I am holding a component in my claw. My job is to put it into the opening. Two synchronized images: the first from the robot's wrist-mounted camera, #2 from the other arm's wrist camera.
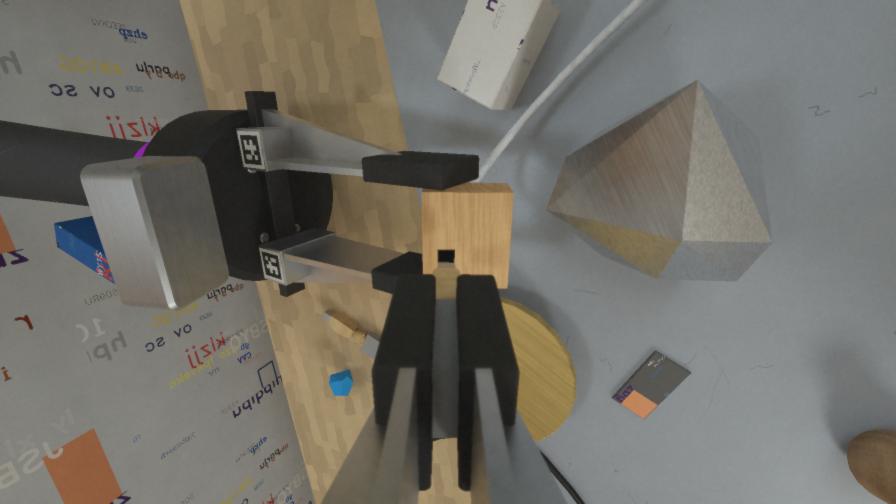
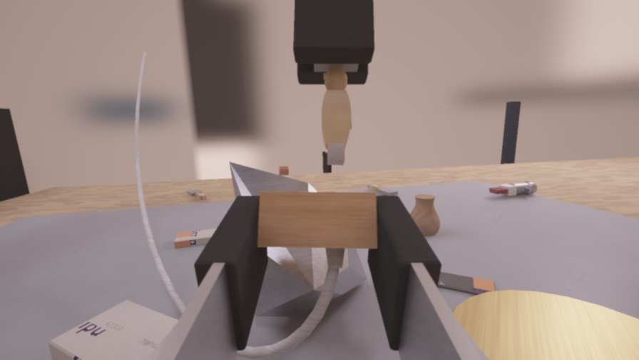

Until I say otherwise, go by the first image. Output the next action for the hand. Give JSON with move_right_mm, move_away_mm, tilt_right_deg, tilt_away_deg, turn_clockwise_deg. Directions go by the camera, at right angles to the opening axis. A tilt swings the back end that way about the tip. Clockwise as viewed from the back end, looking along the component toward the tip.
{"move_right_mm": -0.1, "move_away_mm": -0.1, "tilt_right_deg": 0, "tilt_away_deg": 0, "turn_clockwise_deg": 0}
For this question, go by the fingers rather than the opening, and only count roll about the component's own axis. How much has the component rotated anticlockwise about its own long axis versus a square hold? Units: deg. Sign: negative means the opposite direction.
0.0
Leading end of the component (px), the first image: [446, 270]
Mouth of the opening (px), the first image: [446, 257]
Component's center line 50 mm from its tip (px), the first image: [445, 369]
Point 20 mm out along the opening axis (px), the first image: [445, 282]
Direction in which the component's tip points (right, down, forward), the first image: [0.00, -0.37, 0.93]
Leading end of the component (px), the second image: [335, 163]
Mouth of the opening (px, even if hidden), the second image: [335, 196]
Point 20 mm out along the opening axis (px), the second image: [335, 136]
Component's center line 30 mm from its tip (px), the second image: [335, 78]
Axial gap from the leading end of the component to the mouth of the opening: 11 mm
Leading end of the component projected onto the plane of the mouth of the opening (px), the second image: [335, 196]
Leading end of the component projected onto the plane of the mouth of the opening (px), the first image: [446, 257]
